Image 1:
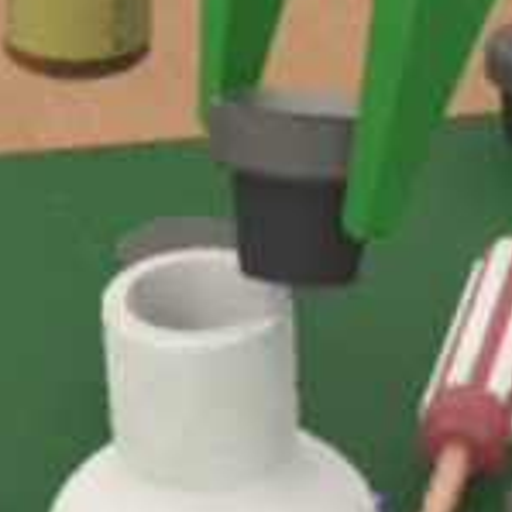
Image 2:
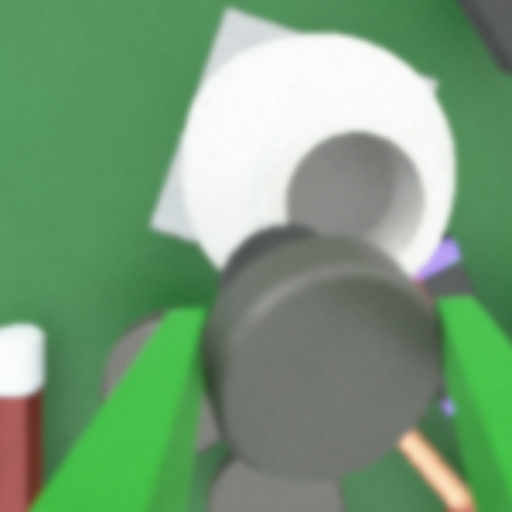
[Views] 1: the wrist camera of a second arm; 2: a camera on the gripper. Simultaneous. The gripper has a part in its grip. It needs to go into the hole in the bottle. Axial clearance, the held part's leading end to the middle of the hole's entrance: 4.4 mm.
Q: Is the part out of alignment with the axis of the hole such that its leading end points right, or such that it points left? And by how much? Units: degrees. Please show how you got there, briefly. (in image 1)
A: Leading end at (297, 274)
20 mm back along its center line: (309, 126)
If it were straight, that would be at (291, 140)
The difference has a component of 19.7 px right
At about 7.64 px/mm, that's 19.7 / 7.64 = 2.6 mm
Its back end leans asin(2.6 / 20) = 7° that way, so its leading end points left
Answer: left, 7°

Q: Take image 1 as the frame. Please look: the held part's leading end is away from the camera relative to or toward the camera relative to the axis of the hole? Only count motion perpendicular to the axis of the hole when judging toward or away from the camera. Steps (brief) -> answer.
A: Leading end at (297, 274), hole at (196, 294)
Gap along the axis ≈ 4.4 mm
Pushed straight in, it lands at (299, 303)
Its miss has a component of 14.8 px toward the camera
Scale that way ≈ 3.77 px/mm
Offset = 14.8 / 3.77 = 3.9 mm
Answer: toward

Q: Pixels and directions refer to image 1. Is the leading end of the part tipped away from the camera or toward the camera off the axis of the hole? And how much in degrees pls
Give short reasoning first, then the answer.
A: If it were straight, the part would be seen about 60° from end-on
It's seen about 79° from end-on
Its back end leans 79 - 60 = 19° away from the camera, so its leading end points toward the camera
Answer: toward, 19°

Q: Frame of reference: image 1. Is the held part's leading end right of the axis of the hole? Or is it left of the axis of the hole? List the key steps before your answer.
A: Leading end at (297, 274), hole at (196, 294)
Gap along the axis ≈ 4.4 mm
Pushed straight in, it lands at (299, 303)
Its miss has a component of 101.6 px right
Scale that way ≈ 7.44 px/mm
Offset = 101.6 / 7.44 = 13.7 mm
Answer: right
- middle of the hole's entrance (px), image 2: (356, 201)
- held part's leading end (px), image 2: (278, 279)
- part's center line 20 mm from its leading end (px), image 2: (326, 364)
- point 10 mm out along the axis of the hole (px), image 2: (369, 212)
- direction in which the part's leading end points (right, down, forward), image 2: [-0.32, -0.26, 0.91]
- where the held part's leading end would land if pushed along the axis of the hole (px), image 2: (275, 272)
